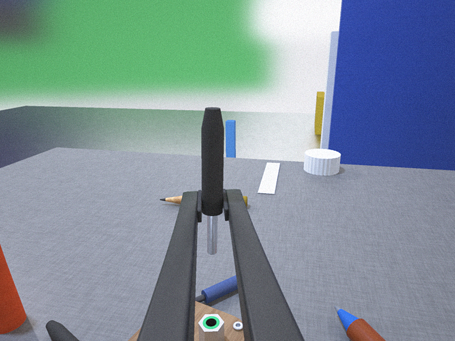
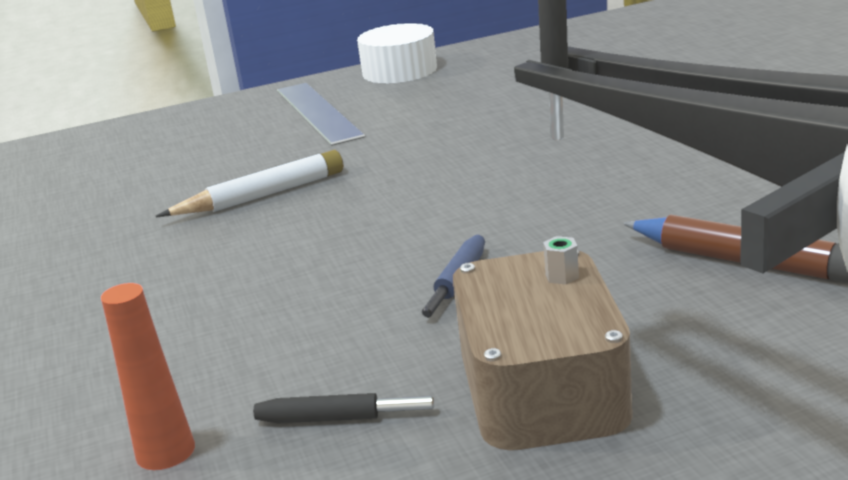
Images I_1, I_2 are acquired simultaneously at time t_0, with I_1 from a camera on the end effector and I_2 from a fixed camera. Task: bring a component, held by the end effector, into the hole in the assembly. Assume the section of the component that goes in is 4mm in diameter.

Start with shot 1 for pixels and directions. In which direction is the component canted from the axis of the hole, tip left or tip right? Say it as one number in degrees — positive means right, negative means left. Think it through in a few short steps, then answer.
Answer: Tip at x=212, y=252
50 mm back along its center line: x=212, y=126
If it were straight, that would be at x=208, y=126
The difference has a component of 4.5 px right
At about 2.94 px/mm, that's 4.5 / 2.94 = 1.5 mm
Its upper end leans asin(1.5 / 50) = 2° that way, so its tip points left
Answer: -2
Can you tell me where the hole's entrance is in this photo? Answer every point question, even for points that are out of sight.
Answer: x=211, y=322
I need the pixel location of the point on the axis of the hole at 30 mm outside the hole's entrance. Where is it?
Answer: x=209, y=262
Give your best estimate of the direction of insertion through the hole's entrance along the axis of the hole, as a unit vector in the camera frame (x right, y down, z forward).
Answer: [0.01, 0.94, 0.33]
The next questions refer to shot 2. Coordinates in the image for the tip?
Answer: x=557, y=138
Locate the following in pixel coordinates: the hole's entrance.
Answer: x=560, y=243
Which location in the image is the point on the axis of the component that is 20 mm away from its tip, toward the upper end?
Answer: x=554, y=73
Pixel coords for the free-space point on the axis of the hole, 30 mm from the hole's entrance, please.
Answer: x=554, y=154
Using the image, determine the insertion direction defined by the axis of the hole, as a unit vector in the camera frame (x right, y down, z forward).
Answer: [0.11, 0.89, 0.44]
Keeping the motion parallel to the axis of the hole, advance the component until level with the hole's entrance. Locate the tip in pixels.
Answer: x=563, y=242
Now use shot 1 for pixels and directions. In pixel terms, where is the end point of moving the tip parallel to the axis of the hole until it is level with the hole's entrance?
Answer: x=214, y=322
